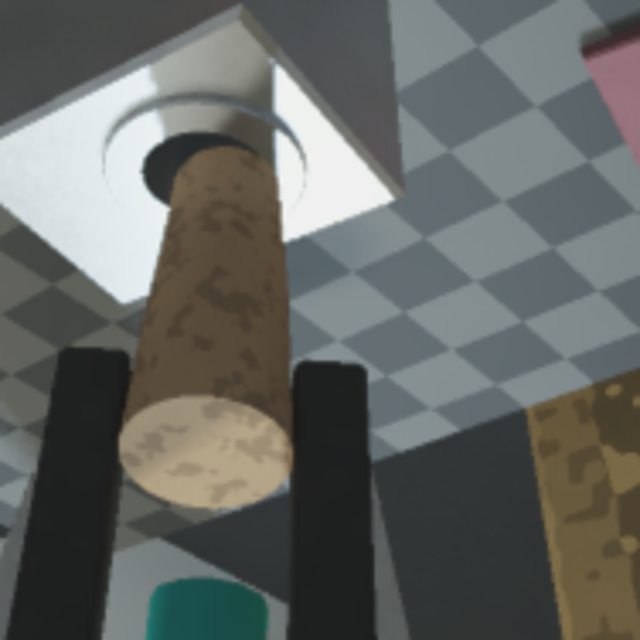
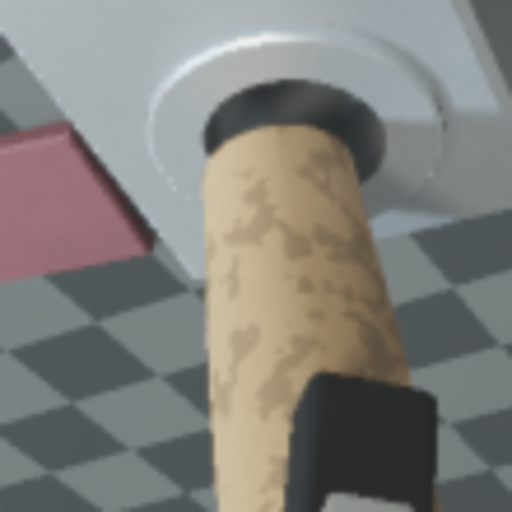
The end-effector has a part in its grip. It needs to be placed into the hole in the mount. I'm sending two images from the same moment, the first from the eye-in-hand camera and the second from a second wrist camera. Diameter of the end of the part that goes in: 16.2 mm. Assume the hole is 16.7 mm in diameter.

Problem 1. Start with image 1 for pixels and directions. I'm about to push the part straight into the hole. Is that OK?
No. Tilt the part's rear end 9 deg farther from the camera, pivoting on its tip. Shift the part 3.2 mm left and 0.7 mm closer to the camera. Then push it straight in.
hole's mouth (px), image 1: (204, 176)
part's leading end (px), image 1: (227, 189)
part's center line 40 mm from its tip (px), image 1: (206, 447)
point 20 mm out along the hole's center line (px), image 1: (191, 303)
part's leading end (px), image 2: (278, 174)
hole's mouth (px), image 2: (295, 143)
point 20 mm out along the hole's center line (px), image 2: (288, 329)
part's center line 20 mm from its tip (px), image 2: (306, 364)
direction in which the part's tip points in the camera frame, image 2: [-0.14, -0.75, 0.65]
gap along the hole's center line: 1.2 mm
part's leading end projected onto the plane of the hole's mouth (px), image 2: (278, 163)
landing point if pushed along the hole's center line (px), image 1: (228, 181)
